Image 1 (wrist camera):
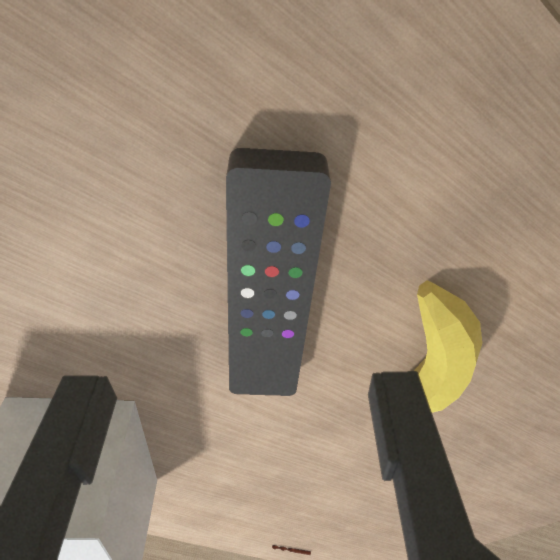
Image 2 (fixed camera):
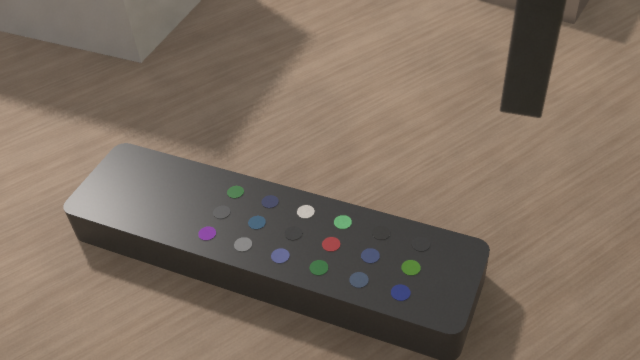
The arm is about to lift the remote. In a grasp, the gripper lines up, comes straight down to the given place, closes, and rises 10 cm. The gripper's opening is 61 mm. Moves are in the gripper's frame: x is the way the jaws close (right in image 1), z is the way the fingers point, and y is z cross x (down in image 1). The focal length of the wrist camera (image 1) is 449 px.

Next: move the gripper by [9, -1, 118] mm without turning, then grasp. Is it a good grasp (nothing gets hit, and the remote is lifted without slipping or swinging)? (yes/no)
no
